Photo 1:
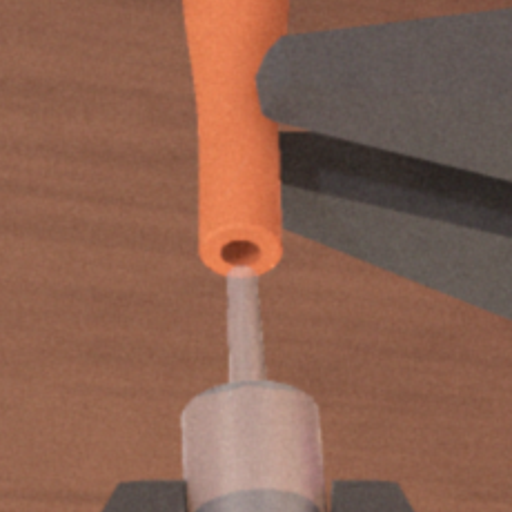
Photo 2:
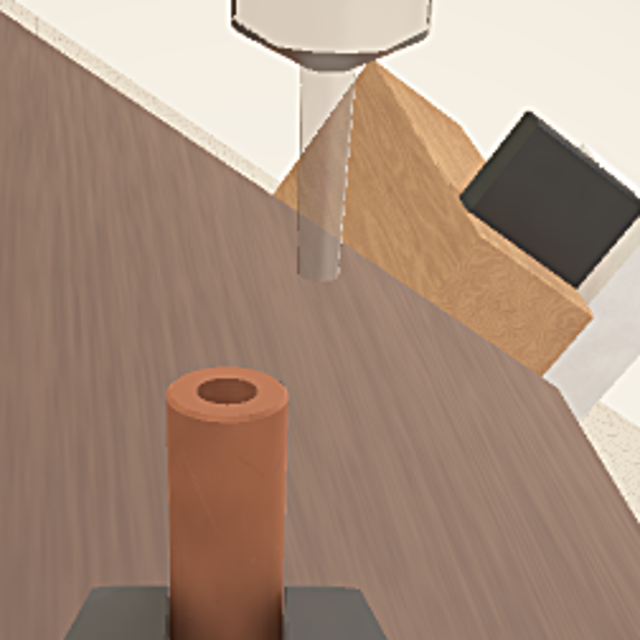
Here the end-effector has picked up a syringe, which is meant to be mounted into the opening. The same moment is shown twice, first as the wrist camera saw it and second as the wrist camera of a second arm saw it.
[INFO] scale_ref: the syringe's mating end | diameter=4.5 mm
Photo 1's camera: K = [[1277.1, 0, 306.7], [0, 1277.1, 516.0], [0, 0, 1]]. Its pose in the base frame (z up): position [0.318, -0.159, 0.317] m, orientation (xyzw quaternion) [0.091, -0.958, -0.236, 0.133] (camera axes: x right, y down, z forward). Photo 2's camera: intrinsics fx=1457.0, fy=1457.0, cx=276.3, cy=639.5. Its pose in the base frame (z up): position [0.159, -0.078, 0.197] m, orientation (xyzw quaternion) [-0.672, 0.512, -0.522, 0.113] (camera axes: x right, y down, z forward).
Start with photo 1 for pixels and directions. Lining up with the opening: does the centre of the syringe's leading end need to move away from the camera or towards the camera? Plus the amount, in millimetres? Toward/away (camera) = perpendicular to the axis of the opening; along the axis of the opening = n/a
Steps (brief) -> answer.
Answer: Photo 1: tip at (241, 274), opening at (240, 253)
Photo 2: tip at (317, 273), opening at (227, 390)
Let g be the gap along the axis, d the offset away from photo 1's camera, and s the offset to the right in photo 1
s ≈ 0.1 mm
In photo 1 it looks 2.6 mm out along the axis: 0.78 g + 0.63 d = 2.6
In photo 2 it looks 7.9 mm across the axis (right is positive): -0.95 d + 0.33 s = 7.9
Solving: g = 10.0 mm, d = -8.3 mm
So: Away, 8.3 mm
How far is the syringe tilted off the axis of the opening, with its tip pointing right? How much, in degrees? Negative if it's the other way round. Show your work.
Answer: Tip at (241, 274)
30 mm back along its center line: (254, 489)
If it were straight, that would be at (245, 489)
The difference has a component of 8.8 px right
At about 8.92 px/mm, that's 8.8 / 8.92 = 1.0 mm
Its back end leans asin(1.0 / 30) = 2° that way, so its tip points left
So: -2
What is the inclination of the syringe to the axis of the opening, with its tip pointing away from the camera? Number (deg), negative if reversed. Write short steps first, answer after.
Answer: If it were straight, the syringe would be seen about 52° from end-on
It's seen about 52° from end-on
Its back end leans 52 - 52 = 0°
So: 0
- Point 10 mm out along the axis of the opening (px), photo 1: (242, 315)
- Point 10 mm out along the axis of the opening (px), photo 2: (227, 284)
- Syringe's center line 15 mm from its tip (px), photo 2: (326, 98)
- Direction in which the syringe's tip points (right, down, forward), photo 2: [-0.03, 0.80, 0.60]
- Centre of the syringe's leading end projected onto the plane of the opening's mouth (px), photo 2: (313, 379)
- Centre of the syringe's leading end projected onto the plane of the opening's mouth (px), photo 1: (240, 211)
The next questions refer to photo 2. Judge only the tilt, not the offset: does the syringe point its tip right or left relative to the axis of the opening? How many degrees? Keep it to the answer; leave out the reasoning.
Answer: Left, 1°
